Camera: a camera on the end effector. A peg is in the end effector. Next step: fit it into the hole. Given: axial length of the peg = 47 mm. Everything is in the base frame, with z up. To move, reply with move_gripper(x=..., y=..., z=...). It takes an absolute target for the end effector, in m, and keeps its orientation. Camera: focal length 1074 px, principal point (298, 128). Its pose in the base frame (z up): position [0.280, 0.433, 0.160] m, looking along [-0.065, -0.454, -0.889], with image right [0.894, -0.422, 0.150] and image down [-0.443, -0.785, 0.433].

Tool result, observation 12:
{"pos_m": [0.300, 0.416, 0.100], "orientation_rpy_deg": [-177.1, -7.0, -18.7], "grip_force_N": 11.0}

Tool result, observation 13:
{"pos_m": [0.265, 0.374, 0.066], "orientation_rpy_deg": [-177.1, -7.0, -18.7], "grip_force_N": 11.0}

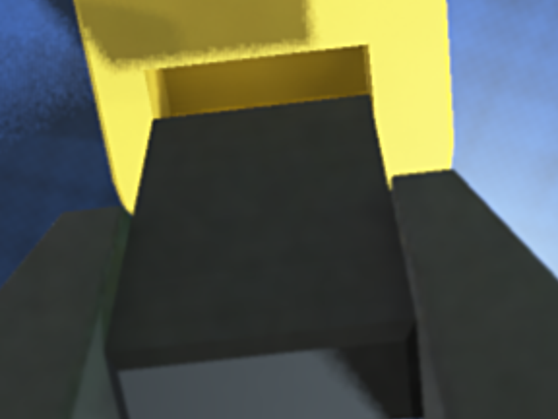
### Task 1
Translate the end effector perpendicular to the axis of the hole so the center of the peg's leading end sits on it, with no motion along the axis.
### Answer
move_gripper(x=0.264, y=0.374, z=0.066)
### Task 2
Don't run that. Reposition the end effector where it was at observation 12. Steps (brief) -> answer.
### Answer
Now at [0.265, 0.374, 0.066]
Move by [0.035, 0.042, 0.034]
x: 0.265 + 0.035 = 0.300
y: 0.374 + 0.042 = 0.416
z: 0.066 + 0.034 = 0.100
=> move_gripper(x=0.300, y=0.416, z=0.100)
